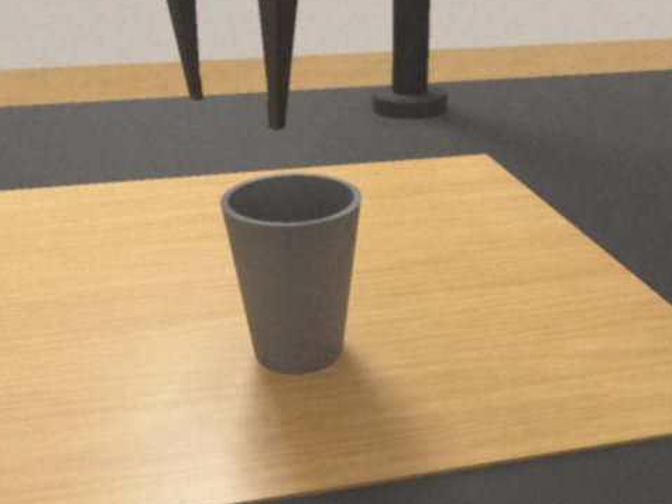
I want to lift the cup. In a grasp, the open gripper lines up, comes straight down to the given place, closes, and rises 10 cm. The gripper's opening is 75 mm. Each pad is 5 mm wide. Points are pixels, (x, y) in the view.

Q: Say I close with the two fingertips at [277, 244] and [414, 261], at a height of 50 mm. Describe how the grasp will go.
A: A finger hits the cup on the way in.
